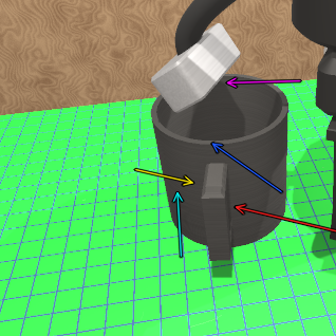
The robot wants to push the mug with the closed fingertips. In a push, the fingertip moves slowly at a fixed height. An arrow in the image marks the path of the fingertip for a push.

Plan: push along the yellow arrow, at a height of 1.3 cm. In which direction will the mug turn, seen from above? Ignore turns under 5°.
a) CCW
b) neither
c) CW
b
